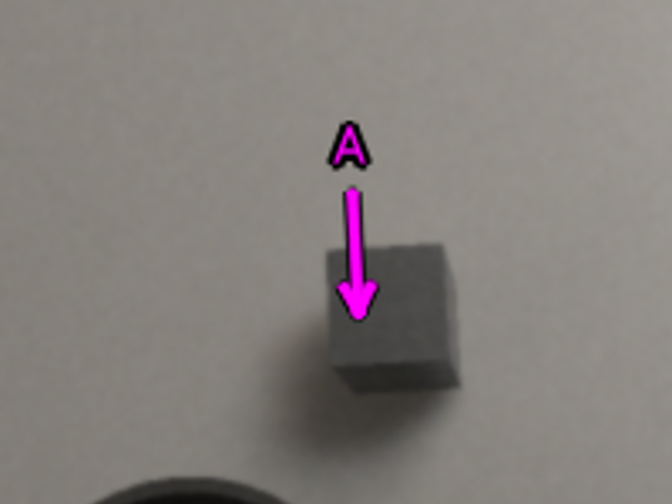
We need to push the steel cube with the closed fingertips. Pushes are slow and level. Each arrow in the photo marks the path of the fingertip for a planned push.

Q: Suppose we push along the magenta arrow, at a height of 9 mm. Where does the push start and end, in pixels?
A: From [352, 193] to [358, 313]

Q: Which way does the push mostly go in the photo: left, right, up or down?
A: down

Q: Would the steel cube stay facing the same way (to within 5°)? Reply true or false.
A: false
